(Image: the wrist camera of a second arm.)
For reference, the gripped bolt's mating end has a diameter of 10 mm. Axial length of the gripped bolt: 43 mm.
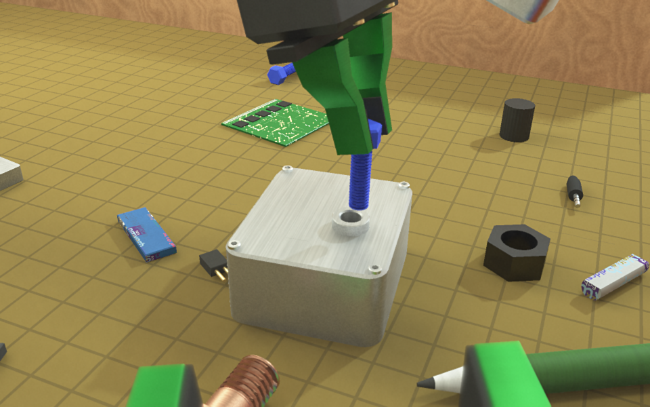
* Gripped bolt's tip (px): [358, 205]
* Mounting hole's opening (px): [350, 216]
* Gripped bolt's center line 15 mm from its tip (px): [360, 178]
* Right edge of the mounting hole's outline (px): [361, 216]
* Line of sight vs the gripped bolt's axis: 60°
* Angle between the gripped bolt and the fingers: 15°
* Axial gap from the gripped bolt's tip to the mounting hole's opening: 9.1 mm
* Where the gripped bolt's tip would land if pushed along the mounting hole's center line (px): [357, 221]
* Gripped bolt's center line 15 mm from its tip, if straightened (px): [359, 178]

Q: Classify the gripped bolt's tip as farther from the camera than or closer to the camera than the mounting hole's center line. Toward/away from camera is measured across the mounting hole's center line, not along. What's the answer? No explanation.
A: Closer
